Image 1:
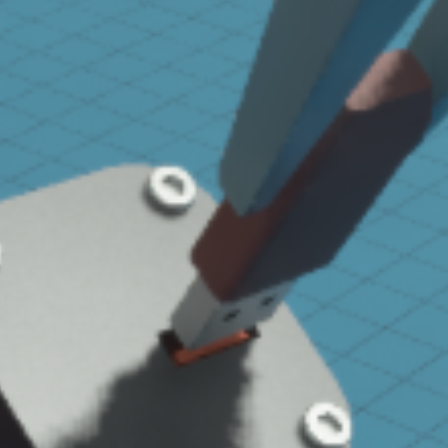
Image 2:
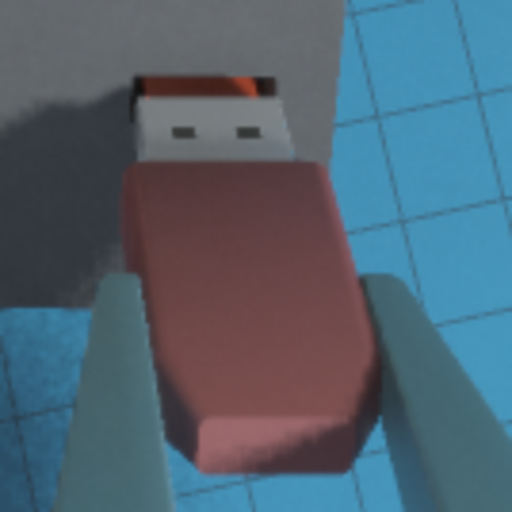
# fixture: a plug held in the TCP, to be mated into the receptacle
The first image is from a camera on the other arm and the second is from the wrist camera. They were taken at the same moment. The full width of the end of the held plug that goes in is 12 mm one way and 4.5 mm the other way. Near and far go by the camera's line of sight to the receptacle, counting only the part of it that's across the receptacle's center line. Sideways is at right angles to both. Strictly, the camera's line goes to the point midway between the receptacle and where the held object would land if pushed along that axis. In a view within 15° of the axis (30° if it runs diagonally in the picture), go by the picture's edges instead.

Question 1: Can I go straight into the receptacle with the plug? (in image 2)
Yes. It's lined up and straight, so push it straight in.
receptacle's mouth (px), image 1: [209, 334]
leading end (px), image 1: [219, 320]
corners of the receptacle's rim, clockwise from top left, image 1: [154, 333], [240, 301], [263, 336], [176, 368]
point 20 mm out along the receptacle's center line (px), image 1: [277, 233]
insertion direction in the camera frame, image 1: [-0.37, 0.45, 0.81]
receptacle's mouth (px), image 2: [203, 100]
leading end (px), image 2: [207, 119]
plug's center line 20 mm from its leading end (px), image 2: [235, 255]
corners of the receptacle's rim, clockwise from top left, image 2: [132, 74], [277, 76], [273, 127], [129, 124]
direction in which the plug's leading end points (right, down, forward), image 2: [0.00, -0.37, 0.93]
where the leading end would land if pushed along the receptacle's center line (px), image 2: [203, 100]
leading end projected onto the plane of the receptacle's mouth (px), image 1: [209, 334]
